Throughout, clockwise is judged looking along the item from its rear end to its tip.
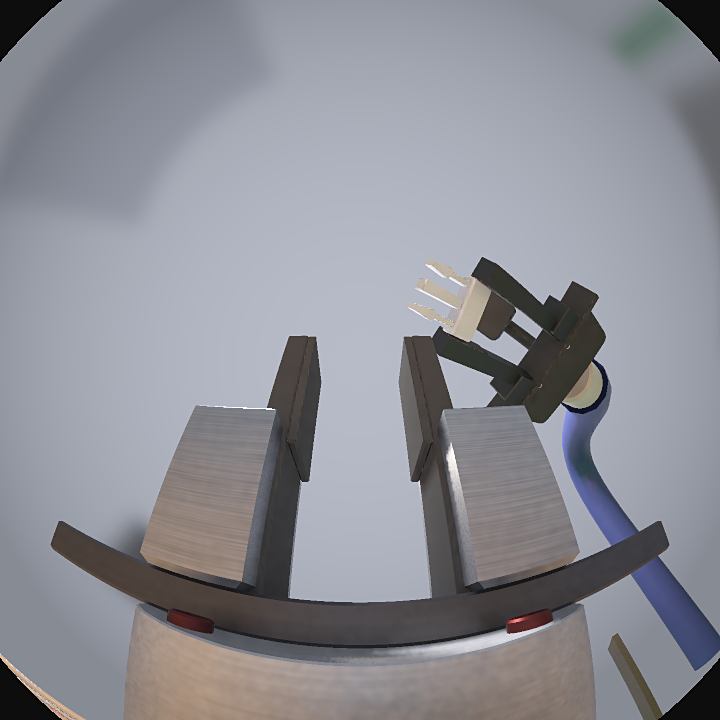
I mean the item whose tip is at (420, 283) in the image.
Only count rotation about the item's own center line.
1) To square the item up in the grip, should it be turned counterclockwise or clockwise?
counterclockwise

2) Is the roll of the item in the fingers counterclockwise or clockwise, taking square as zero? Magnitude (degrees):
14° clockwise
